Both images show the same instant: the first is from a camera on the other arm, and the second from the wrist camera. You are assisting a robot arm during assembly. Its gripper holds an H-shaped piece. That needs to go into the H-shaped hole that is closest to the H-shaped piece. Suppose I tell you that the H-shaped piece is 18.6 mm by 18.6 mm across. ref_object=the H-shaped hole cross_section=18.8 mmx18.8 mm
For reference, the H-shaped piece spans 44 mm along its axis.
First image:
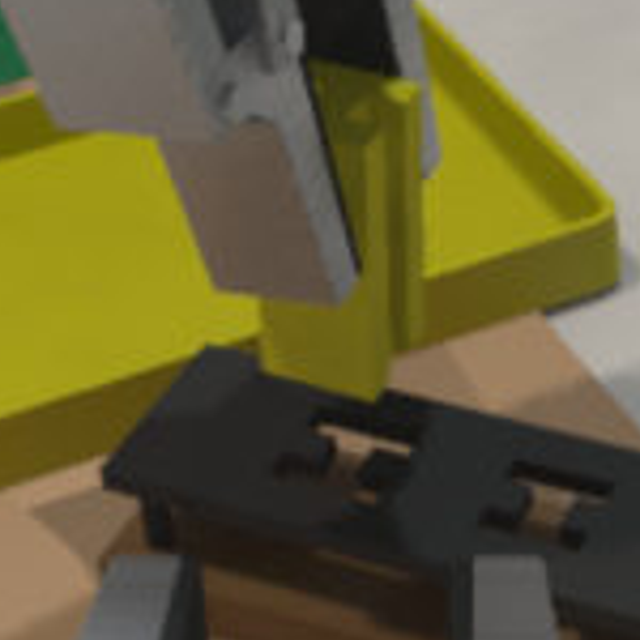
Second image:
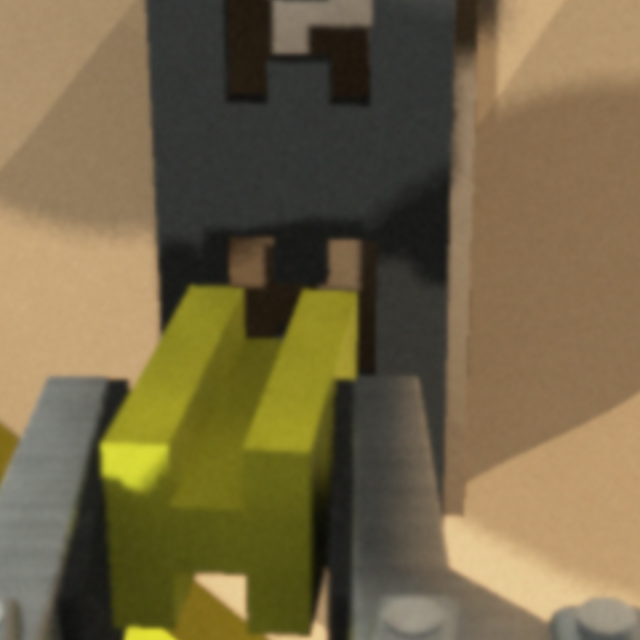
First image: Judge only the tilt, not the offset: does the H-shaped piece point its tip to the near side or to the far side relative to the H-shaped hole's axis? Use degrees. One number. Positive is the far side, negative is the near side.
0
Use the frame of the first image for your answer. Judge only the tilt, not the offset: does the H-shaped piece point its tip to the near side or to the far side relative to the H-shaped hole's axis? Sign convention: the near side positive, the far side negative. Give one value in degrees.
0
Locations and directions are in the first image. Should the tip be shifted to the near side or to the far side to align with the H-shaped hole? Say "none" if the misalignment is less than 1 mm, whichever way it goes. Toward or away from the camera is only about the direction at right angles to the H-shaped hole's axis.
none
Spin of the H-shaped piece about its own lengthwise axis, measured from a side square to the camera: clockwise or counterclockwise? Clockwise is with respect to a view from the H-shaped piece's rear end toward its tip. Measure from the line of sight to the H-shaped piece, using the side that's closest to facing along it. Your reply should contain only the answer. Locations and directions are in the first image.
Clockwise
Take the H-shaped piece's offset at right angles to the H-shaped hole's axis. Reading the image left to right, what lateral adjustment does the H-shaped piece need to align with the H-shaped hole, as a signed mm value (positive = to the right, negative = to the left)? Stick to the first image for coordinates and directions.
-1.3 mm
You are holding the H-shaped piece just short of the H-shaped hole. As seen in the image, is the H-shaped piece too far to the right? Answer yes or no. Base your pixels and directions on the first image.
Yes
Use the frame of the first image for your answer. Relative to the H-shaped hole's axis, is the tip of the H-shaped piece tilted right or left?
Left
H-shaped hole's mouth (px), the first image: x=346, y=452
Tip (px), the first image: x=345, y=351
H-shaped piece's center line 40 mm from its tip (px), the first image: x=334, y=125
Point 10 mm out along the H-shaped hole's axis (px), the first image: x=341, y=404
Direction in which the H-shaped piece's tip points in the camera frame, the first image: [-0.01, 0.72, 0.69]
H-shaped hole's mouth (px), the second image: x=300, y=310
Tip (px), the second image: x=274, y=366
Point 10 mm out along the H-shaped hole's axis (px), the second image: x=291, y=341
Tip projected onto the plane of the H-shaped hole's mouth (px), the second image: x=295, y=302
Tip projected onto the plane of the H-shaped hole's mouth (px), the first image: x=354, y=451
